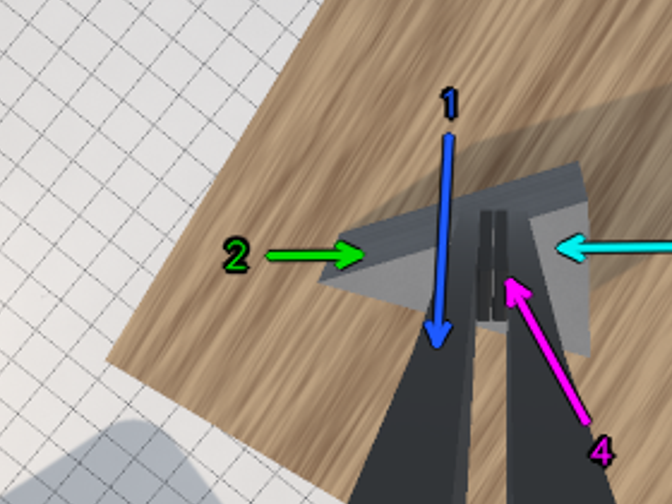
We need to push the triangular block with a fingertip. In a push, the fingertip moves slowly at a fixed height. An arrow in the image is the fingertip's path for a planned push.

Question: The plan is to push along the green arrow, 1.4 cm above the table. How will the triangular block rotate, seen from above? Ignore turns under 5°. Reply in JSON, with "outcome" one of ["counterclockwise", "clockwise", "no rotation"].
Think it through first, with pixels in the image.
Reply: The push goes from (269, 255) to (358, 254).
In the image, it goes mostly right.
The center of mass is at (498, 254).
The push's line passes through the center of mass.
Pushing right, through the center of mass, slides it with almost no turn.
Answer: {"outcome": "no rotation"}
